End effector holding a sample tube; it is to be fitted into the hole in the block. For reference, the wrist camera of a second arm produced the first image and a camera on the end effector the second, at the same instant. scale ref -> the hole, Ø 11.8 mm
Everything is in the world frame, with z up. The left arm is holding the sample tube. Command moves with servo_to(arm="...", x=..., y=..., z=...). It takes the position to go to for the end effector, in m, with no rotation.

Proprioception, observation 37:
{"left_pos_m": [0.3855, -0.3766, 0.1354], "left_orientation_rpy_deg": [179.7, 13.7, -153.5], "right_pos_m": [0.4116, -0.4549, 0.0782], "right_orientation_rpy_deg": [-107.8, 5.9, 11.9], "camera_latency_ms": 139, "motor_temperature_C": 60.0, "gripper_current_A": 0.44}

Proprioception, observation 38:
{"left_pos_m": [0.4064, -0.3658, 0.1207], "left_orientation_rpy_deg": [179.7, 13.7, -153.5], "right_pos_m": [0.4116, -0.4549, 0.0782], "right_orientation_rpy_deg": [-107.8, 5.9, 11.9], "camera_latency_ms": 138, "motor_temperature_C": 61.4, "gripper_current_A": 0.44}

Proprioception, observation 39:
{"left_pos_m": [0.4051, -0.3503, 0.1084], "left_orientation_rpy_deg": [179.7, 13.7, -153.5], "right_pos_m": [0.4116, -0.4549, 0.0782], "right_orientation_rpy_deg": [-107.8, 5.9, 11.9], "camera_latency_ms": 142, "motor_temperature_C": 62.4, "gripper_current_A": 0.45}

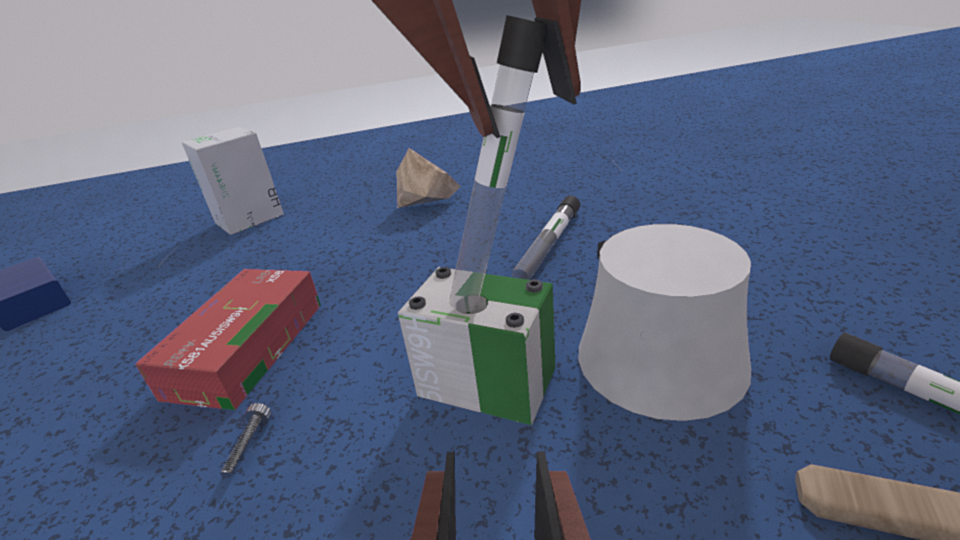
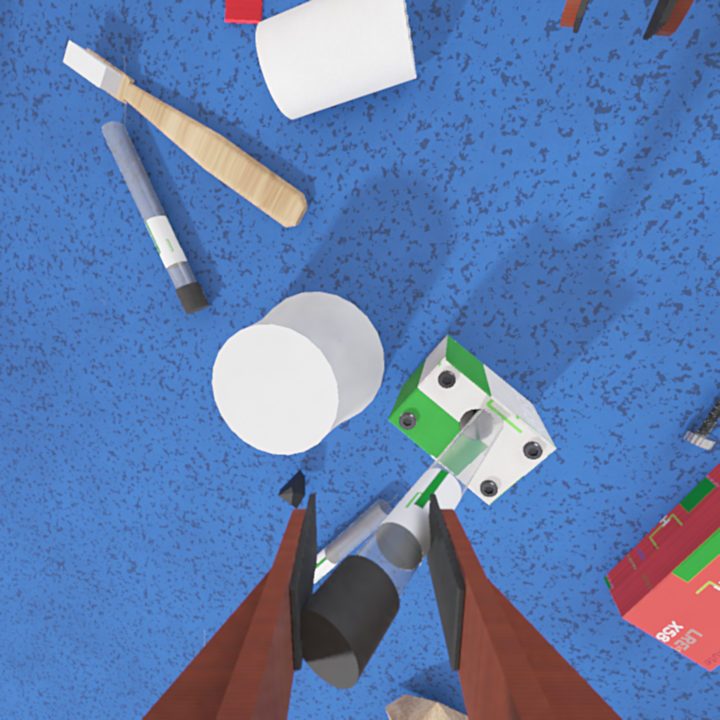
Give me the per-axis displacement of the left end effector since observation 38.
[-0.0013, 0.0155, -0.0123]
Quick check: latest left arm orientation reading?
[179.7, 13.7, -153.5]
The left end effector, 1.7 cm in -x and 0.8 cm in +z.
servo_to(arm="left", x=0.3881, y=-0.3503, z=0.1164)
